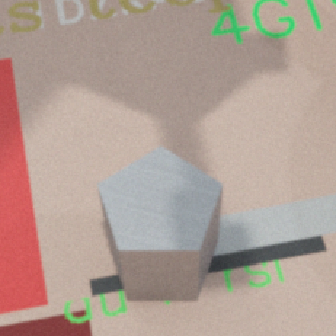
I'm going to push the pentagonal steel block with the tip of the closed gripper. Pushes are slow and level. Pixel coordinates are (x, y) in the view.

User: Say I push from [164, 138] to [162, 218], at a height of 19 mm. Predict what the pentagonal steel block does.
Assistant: It slides along with almost no turn.
